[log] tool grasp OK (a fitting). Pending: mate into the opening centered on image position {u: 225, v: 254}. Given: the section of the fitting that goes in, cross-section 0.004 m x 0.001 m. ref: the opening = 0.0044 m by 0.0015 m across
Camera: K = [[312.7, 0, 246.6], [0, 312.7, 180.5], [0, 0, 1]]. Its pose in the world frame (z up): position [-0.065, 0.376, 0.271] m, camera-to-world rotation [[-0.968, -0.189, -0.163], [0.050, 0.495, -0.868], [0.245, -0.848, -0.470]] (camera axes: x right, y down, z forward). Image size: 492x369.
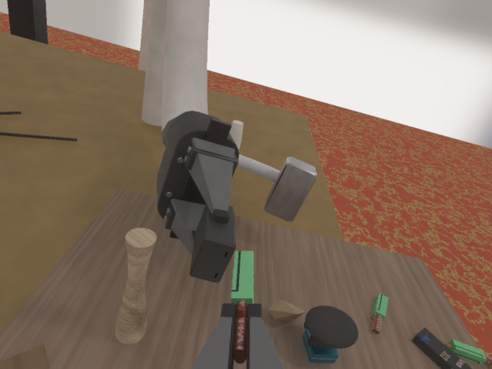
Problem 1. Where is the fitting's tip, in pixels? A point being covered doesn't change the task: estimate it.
[244, 252]

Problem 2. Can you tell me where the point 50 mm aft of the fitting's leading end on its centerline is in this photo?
[240, 344]

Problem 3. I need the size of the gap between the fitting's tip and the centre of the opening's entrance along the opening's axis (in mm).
27.7 mm

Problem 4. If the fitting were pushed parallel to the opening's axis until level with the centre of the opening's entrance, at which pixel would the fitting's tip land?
[241, 221]

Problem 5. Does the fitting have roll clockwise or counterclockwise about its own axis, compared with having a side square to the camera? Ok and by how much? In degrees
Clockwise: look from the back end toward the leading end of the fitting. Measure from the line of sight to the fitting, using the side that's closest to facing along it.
Can't tell exactly from this view: probably between 18° clockwise and 26° counterclockwise. A closer look or another angle would help.

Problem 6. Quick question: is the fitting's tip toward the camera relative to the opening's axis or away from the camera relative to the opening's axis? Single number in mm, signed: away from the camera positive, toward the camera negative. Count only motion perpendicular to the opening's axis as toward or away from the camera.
-23.3

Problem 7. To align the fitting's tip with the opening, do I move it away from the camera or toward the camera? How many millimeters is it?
Away, 23.3 mm

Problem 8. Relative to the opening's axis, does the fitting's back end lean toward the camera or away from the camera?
Toward

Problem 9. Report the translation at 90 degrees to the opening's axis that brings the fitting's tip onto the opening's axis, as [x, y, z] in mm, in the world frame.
[3.7, 1.6, -25.1]

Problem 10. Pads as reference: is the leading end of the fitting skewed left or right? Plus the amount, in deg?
0°

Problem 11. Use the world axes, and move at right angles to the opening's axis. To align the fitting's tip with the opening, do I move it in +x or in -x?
+x

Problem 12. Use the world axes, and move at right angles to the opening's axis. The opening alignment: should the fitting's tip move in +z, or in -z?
-z

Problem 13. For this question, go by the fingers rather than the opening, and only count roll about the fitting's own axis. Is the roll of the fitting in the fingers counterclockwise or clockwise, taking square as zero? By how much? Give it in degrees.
Hard to tell from this view: somewhere between 28° clockwise and 16° counterclockwise. I'd look again from closer, or from another side.

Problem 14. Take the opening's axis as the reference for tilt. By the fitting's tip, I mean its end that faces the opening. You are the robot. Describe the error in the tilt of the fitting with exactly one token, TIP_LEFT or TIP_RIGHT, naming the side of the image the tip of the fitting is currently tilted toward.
TIP_RIGHT

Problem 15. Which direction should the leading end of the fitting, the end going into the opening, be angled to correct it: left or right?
left

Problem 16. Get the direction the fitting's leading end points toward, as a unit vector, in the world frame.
[-0.09, -0.99, -0.07]

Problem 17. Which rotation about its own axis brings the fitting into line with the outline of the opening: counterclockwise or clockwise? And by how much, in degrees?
Unclear from this view: probably between 56° clockwise and 11° clockwise. I'd look again from closer, or from another side.
